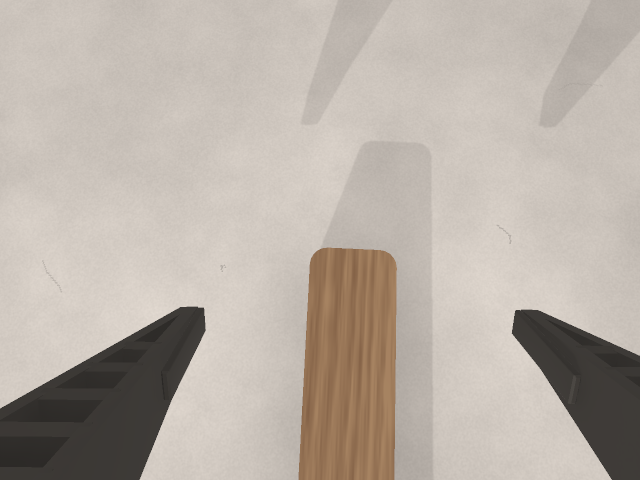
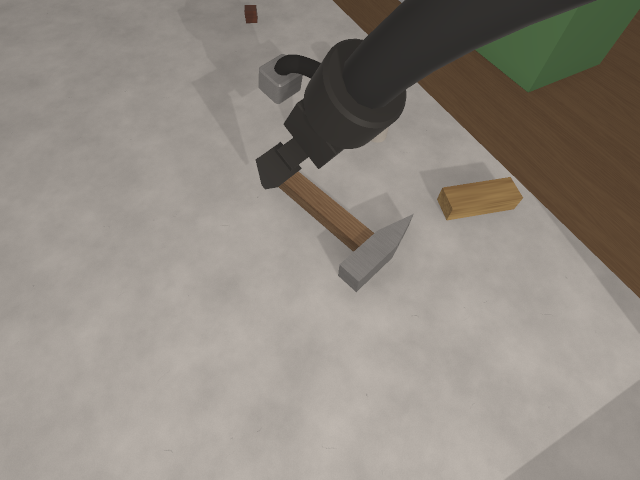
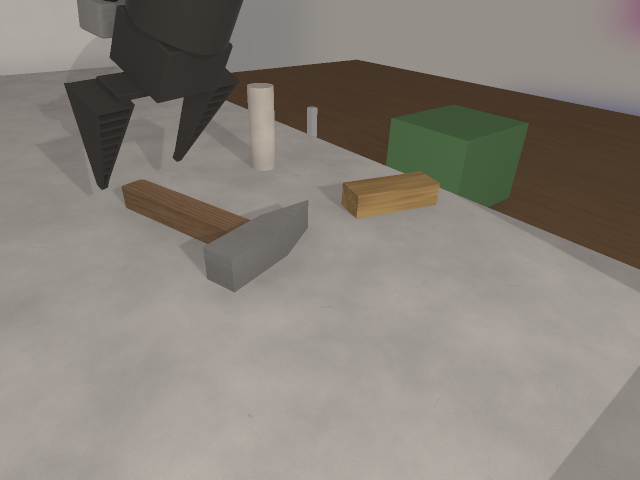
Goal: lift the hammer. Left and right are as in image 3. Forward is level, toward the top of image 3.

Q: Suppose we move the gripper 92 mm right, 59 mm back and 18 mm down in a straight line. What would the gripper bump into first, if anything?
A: Nothing
